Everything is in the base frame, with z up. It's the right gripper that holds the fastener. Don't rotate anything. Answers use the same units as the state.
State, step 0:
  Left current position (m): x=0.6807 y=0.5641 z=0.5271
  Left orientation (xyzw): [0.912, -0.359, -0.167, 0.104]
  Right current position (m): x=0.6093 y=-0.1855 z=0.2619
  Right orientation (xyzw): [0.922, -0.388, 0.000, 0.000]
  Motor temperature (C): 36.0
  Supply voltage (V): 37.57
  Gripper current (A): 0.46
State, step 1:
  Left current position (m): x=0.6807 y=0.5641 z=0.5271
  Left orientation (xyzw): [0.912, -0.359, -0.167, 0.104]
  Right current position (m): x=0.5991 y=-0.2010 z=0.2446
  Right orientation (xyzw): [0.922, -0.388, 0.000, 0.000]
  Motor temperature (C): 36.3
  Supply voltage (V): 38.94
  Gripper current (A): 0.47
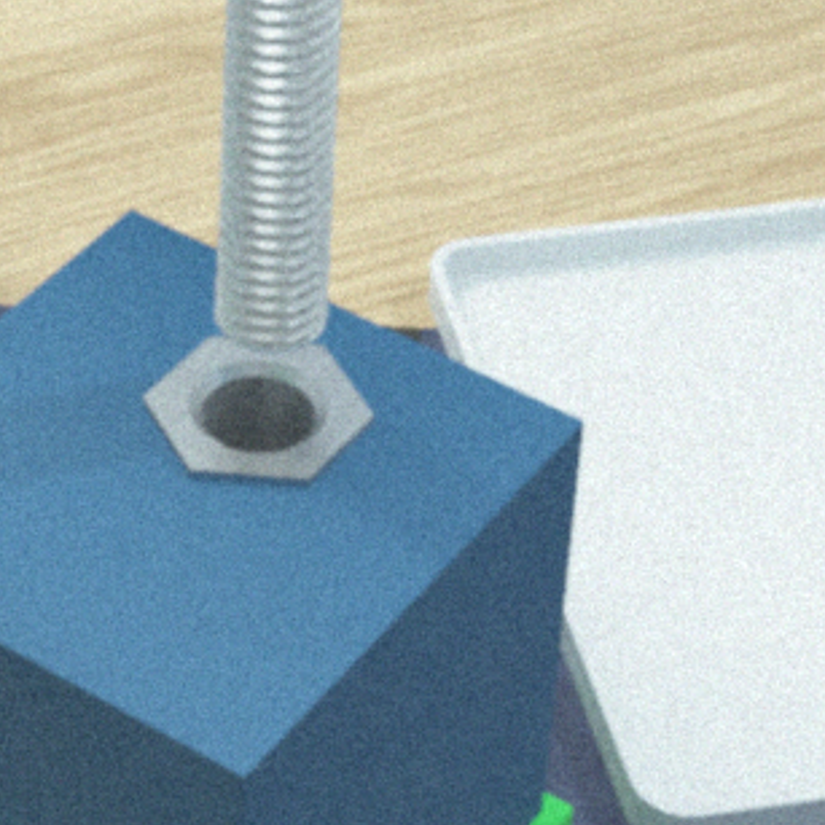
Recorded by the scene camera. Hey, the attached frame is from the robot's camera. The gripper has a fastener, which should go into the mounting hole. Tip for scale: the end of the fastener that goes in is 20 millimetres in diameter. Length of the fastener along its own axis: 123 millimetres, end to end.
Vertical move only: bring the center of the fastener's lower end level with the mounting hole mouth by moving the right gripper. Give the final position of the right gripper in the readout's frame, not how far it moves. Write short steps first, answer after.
Now at x=0.5991 y=-0.2010 z=0.2446
Move by x=0.0000 y=0.0000 z=-0.0147
x: 0.5991 + 0.0000 = 0.5991
y: -0.2010 + 0.0000 = -0.2010
z: 0.2446 - 0.0147 = 0.2299
=> x=0.5991 y=-0.2010 z=0.2299
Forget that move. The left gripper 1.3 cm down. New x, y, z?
x=0.6807 y=0.5641 z=0.5141
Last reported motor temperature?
36.3 C
